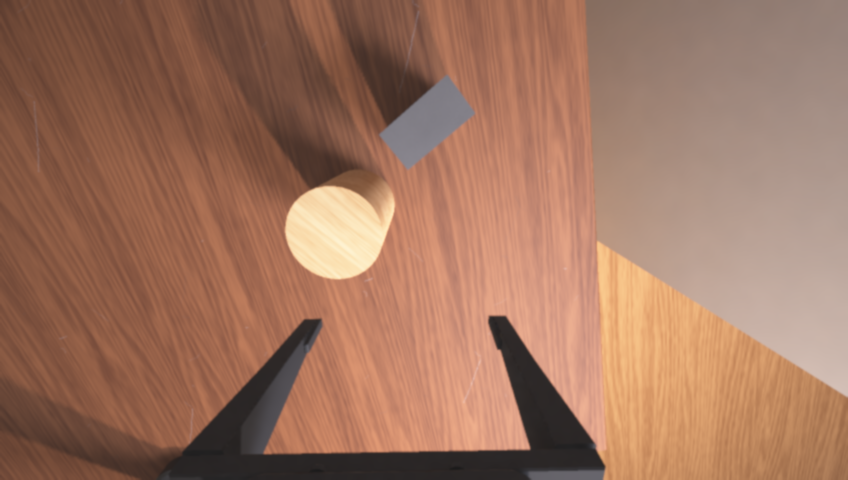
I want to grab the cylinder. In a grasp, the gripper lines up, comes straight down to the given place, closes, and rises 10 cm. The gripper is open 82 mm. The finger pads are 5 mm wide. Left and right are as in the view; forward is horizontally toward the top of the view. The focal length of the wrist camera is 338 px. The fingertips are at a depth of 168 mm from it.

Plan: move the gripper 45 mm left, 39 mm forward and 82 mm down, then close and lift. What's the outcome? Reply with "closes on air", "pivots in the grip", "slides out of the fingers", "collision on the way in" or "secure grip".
secure grip
